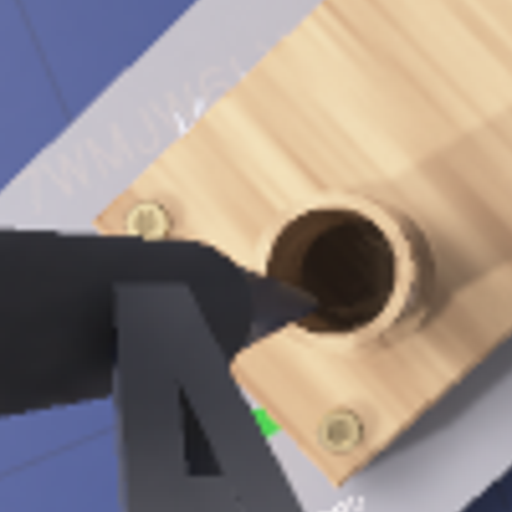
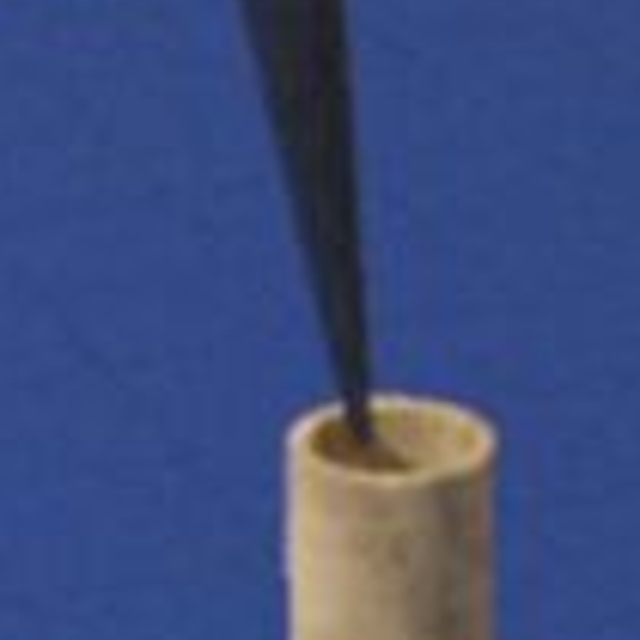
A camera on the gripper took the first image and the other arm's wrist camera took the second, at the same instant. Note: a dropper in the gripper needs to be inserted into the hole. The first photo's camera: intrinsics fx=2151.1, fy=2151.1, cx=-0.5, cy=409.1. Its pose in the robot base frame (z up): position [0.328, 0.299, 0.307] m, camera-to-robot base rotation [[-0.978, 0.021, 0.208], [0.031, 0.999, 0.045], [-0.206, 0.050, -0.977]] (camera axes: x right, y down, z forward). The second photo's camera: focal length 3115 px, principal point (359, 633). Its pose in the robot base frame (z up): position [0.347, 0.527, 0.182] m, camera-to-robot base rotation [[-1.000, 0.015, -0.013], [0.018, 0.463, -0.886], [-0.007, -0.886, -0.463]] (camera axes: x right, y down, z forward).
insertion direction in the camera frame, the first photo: [0.21, -0.05, 0.98]
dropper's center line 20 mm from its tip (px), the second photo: (325, 209)
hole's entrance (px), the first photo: (331, 271)
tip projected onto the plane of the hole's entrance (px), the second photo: (362, 457)
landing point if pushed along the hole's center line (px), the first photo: (309, 303)
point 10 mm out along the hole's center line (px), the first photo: (325, 269)
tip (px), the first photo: (309, 303)
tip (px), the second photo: (362, 443)
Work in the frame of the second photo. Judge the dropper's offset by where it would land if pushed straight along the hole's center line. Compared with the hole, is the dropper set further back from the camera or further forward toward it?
Further forward
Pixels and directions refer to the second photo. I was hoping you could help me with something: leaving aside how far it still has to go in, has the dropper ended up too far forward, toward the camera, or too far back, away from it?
forward
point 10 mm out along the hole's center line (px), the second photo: (390, 325)
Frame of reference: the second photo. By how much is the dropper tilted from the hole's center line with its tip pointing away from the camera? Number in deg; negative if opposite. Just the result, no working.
1
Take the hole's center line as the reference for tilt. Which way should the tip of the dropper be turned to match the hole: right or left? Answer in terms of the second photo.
Left
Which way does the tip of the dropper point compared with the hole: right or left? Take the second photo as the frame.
Right
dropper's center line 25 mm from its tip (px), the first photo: (255, 306)
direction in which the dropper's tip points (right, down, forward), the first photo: [0.34, -0.06, 0.94]
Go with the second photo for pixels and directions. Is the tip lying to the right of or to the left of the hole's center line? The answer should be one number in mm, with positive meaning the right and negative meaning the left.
-2.2
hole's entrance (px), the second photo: (390, 440)
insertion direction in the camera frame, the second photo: [0.01, 0.89, 0.46]
